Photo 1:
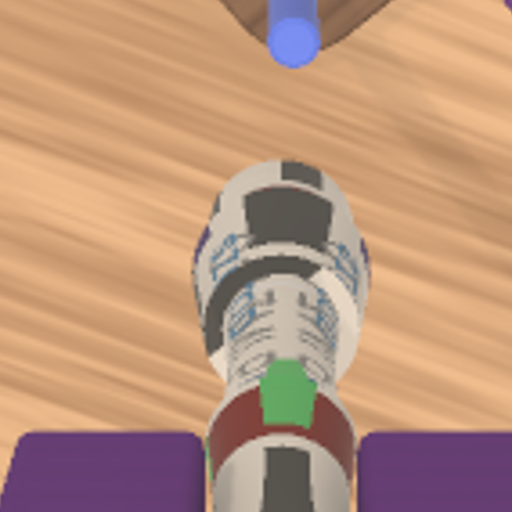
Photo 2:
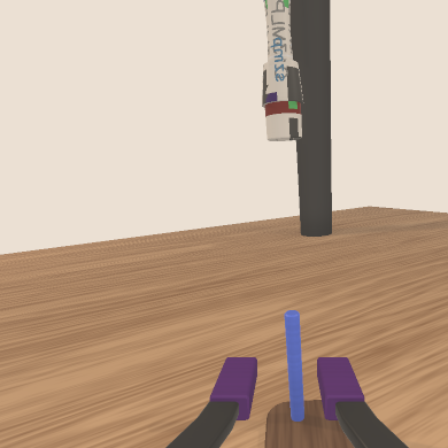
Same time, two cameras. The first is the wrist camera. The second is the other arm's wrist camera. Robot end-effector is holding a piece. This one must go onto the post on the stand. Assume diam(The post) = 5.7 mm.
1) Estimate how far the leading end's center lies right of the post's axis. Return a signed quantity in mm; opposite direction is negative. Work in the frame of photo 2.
0.9
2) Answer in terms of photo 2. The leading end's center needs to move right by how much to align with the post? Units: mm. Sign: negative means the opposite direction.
-0.9
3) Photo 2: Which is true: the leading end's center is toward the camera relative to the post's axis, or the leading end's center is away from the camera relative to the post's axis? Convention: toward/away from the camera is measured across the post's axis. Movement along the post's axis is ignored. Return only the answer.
away
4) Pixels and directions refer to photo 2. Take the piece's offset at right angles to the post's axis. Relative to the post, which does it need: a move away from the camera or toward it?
toward
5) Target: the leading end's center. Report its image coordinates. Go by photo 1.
(281, 227)
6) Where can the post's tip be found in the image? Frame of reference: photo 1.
(293, 44)
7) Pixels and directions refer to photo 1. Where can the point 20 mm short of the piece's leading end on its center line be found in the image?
(281, 326)
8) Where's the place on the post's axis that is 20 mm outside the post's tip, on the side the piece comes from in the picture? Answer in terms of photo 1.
(295, 93)
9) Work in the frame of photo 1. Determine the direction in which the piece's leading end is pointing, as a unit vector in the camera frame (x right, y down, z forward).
[0.00, -0.19, 0.98]
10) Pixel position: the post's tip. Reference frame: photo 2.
(291, 312)
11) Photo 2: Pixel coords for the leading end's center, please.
(284, 139)
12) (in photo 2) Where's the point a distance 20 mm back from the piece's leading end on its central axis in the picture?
(280, 67)
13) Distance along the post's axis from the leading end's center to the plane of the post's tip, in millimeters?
59.5 mm
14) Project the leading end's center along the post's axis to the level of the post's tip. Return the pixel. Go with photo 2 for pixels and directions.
(294, 311)
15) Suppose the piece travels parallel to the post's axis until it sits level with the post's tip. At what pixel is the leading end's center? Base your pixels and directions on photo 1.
(281, 43)
